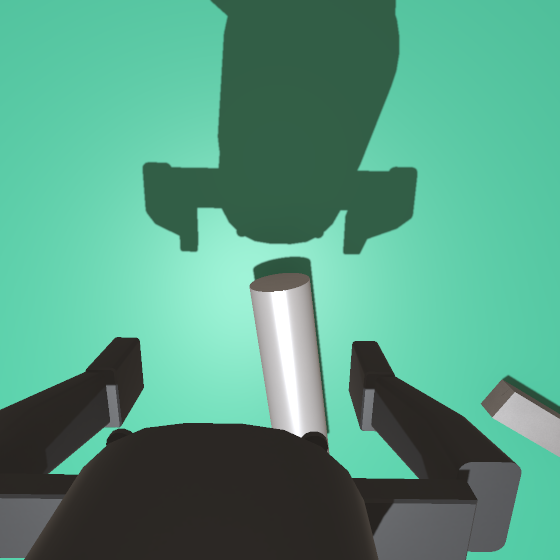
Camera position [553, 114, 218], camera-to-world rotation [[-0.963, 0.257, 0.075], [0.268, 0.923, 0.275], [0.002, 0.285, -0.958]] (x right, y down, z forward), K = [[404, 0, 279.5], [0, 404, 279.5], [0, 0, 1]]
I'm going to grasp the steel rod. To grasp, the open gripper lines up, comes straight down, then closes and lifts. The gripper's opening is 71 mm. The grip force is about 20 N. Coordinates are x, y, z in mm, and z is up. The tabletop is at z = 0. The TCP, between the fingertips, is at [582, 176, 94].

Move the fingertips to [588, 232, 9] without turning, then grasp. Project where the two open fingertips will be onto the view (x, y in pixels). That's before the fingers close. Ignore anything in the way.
[215, 380] and [337, 382]

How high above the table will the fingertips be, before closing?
9 mm

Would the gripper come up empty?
No
